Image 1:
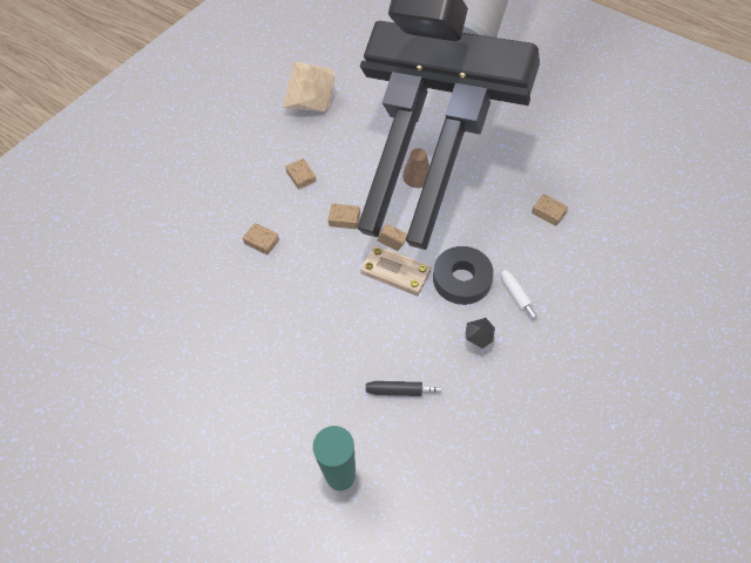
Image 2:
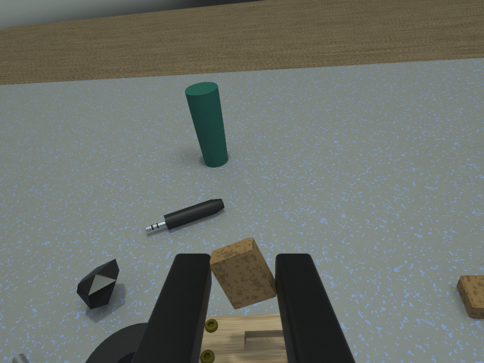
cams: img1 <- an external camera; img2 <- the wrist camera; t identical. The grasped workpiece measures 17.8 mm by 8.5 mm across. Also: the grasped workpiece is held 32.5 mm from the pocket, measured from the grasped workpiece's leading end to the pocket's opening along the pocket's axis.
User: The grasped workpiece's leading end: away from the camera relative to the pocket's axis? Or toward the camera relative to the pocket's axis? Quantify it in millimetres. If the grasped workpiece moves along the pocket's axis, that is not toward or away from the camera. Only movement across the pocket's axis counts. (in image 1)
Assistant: Away, 0.1 mm

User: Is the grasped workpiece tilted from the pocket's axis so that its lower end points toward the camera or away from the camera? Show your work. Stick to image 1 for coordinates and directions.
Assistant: Lower end at [389, 241]
20 mm back along its center line: [394, 234]
If it were straight, that would be at [389, 225]
The difference has a component of 8.0 px toward the camera
At about 1.12 px/mm, that's 8.0 / 1.12 = 7.1 mm
Its back end leans asin(7.1 / 20) = 21° that way, so its lower end points away from the camera
Final answer: Away

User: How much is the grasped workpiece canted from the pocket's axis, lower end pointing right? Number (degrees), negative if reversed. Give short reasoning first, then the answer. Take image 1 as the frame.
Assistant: Lower end at [389, 241]
20 mm back along its center line: [394, 234]
If it were straight, that would be at [389, 225]
The difference has a component of 5.1 px right
At about 1.38 px/mm, that's 5.1 / 1.38 = 3.7 mm
Its back end leans asin(3.7 / 20) = 11° that way, so its lower end points left
Final answer: -11
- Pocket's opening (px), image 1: [389, 265]
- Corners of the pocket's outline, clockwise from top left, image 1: [381, 256], [402, 264], [397, 274], [376, 265]
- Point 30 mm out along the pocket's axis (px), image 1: [388, 243]
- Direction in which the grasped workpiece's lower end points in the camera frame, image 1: [-0.19, 0.18, 0.97]
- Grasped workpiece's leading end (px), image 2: [256, 297]
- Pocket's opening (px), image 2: [264, 340]
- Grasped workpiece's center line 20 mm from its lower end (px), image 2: [234, 258]
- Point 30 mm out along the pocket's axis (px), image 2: [257, 300]
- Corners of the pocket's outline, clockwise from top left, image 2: [244, 331], [284, 329], [286, 349], [243, 350]
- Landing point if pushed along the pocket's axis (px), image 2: [264, 340]
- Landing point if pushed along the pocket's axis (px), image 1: [389, 265]
